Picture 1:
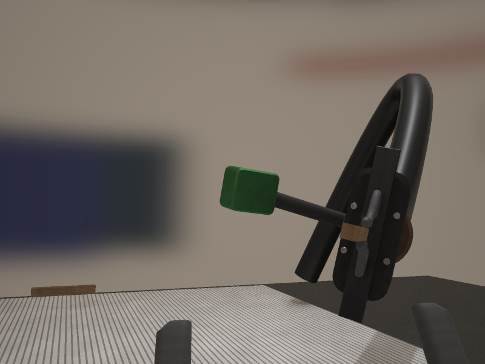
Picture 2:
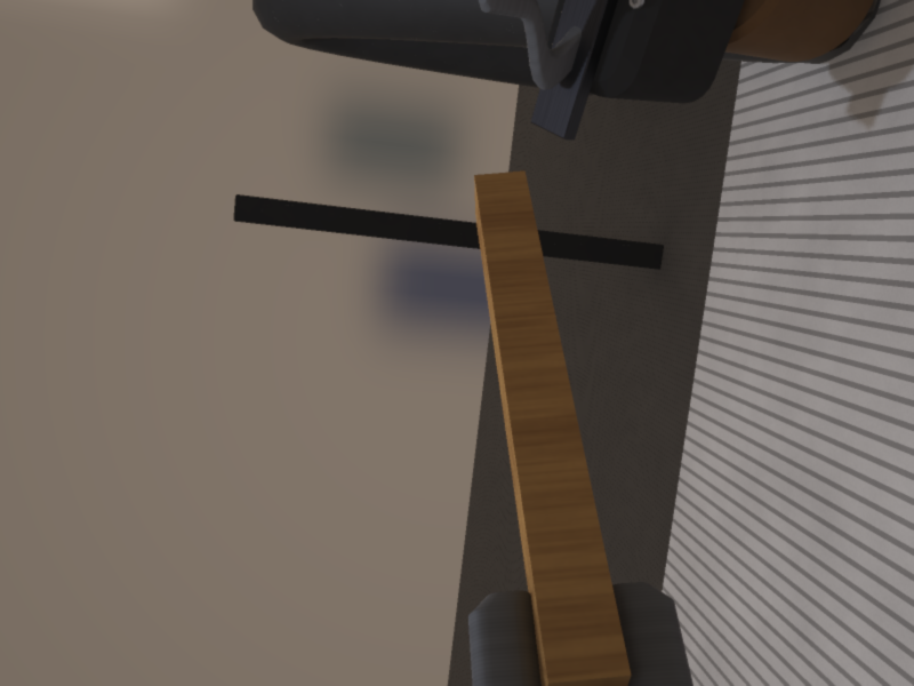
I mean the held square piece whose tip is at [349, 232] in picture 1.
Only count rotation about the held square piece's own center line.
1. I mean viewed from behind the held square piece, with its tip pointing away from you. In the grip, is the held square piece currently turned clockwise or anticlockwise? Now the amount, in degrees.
0°
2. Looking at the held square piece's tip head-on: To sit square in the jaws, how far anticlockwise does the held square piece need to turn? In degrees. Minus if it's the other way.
0
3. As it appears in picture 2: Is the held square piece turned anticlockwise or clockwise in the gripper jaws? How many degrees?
0°
